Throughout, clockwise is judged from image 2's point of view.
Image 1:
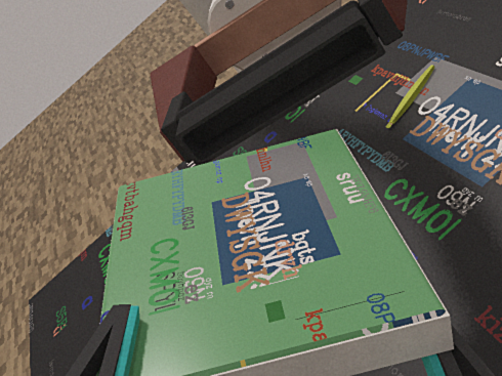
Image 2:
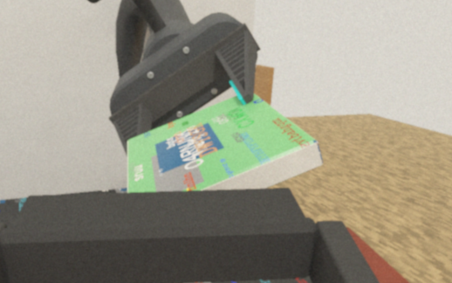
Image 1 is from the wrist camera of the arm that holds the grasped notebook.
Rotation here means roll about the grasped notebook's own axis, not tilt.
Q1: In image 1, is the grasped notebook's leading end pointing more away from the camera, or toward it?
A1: away
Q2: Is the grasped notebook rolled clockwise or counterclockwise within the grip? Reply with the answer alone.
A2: clockwise
